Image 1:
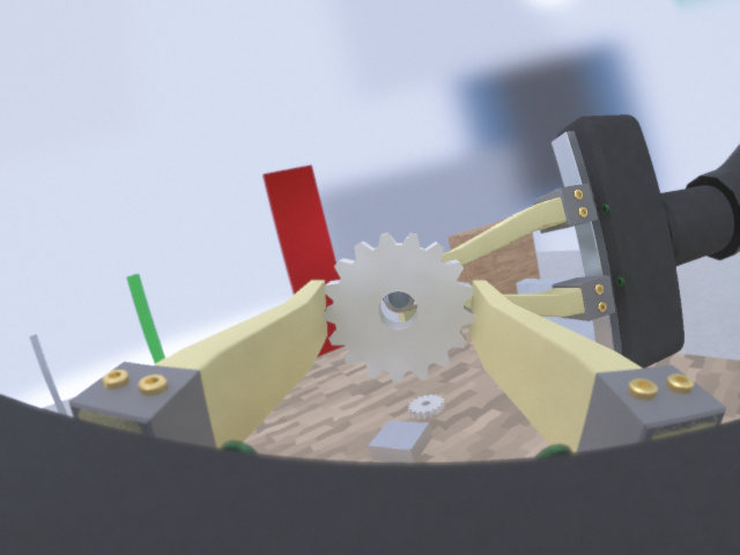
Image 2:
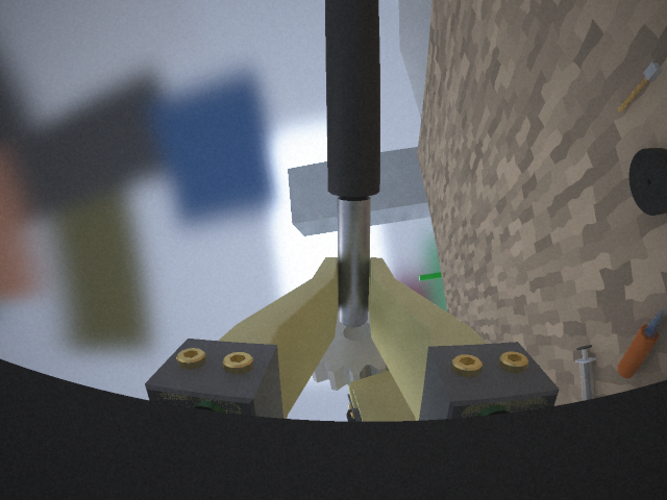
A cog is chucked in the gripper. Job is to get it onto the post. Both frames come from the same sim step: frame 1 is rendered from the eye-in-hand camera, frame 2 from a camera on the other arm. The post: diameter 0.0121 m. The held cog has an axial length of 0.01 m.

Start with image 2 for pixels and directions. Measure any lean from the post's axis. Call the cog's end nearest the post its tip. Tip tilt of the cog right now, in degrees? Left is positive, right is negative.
+7°
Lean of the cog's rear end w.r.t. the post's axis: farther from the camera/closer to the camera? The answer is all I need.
Farther
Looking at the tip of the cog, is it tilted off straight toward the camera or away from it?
Toward
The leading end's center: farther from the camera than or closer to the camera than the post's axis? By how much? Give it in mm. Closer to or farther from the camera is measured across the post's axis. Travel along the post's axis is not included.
Farther, 1 mm
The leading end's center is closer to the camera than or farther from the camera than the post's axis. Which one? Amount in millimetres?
Farther, 1 mm
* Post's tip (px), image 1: (399, 297)
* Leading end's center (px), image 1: (399, 304)
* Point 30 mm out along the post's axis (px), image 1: (399, 302)
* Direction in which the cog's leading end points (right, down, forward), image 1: [0.10, -0.14, 0.99]
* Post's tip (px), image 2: (353, 322)
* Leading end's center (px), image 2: (358, 331)
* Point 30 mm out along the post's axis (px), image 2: (352, 377)
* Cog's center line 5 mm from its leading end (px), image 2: (360, 340)
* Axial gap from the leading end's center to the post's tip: 5 mm
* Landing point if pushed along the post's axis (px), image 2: (359, 321)
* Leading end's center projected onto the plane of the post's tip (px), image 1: (399, 304)
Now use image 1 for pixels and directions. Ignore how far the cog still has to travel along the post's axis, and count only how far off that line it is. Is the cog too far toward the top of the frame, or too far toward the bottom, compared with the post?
Too far toward the bottom
